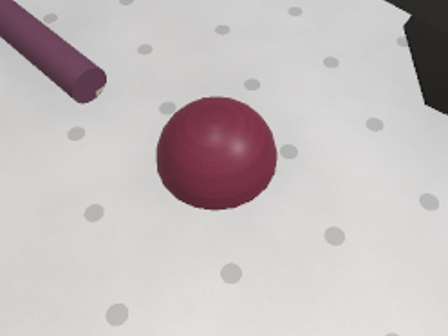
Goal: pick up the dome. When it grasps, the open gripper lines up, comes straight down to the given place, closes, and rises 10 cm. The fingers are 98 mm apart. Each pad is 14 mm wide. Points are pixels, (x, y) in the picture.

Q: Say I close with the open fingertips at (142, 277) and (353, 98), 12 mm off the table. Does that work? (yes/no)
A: no
